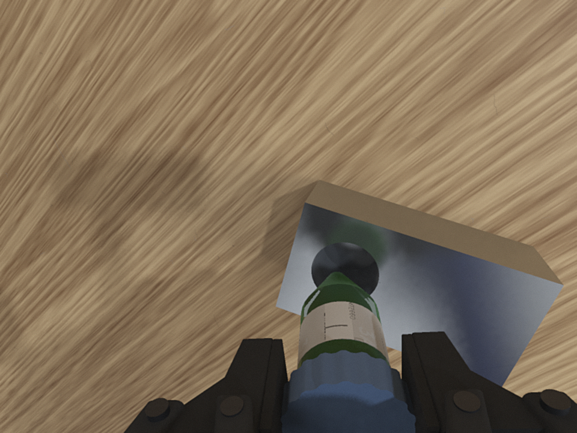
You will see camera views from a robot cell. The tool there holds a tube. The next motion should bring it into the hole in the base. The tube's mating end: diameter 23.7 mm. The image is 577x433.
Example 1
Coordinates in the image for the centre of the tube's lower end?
[336, 278]

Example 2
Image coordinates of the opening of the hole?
[344, 273]

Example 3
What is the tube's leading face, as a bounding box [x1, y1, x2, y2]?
[328, 271, 345, 285]

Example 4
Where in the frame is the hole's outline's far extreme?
[337, 301]

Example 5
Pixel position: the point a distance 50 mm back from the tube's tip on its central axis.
[344, 391]

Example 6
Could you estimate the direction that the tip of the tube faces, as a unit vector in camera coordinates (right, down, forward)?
[0.07, -0.40, 0.91]

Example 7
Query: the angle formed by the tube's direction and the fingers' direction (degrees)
0°

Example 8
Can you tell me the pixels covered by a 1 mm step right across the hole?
2.8

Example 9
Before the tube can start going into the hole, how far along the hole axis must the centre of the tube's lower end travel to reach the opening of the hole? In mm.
3 mm

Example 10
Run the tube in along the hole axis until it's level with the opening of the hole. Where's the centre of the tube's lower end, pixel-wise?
[337, 275]

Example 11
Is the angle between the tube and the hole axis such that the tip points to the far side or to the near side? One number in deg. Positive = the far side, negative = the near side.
-2

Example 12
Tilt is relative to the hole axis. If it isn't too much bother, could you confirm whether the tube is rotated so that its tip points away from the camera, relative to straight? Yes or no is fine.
No

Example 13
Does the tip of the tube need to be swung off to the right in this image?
Yes.

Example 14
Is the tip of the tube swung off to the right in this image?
No.

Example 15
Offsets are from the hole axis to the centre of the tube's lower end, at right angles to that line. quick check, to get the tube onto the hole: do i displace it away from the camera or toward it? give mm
toward the camera, 1 mm

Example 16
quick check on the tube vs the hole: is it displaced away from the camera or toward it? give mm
away from the camera, 1 mm
